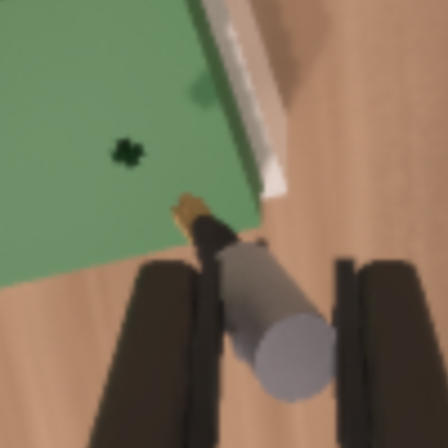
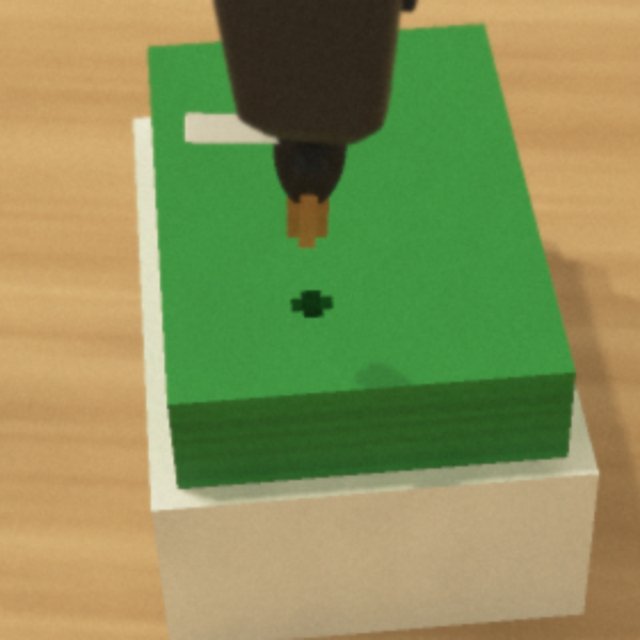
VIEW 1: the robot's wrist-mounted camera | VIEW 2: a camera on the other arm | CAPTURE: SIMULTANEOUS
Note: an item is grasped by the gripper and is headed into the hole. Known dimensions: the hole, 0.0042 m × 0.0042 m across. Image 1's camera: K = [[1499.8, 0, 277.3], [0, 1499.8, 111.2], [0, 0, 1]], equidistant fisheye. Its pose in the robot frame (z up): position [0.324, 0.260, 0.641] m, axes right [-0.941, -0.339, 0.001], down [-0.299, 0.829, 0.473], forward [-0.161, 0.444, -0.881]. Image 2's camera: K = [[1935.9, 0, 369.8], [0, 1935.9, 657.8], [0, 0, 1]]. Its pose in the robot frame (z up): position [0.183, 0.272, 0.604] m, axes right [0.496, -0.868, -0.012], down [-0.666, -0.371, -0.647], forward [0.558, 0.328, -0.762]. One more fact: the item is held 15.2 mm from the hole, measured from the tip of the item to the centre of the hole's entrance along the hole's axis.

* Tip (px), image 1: [186, 207]
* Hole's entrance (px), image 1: [127, 153]
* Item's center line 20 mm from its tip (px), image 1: [242, 283]
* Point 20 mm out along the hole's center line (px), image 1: [112, 241]
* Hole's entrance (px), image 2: [312, 303]
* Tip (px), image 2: [306, 230]
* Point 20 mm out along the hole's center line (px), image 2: [304, 131]
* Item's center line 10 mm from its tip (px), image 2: [309, 167]
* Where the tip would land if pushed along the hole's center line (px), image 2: [312, 359]
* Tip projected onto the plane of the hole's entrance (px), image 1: [192, 142]
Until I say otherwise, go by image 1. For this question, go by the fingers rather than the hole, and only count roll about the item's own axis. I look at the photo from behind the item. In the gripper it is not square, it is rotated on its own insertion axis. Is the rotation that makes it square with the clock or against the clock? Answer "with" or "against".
with
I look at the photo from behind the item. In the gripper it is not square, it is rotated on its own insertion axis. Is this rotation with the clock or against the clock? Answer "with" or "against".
against
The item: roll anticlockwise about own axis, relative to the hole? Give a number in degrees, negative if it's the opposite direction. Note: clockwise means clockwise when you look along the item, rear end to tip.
-4
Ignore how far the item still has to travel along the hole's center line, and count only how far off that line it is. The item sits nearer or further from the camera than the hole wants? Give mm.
Nearer, 2.9 mm.
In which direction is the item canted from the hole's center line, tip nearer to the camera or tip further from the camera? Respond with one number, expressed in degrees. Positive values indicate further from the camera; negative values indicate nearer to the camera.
11
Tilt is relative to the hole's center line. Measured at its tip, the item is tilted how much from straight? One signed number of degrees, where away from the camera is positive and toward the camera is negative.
+11°
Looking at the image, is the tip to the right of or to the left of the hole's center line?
Right
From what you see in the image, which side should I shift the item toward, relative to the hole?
The left
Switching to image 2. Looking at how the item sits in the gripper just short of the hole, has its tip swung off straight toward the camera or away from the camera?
Its tip has swung 21° away from the camera.
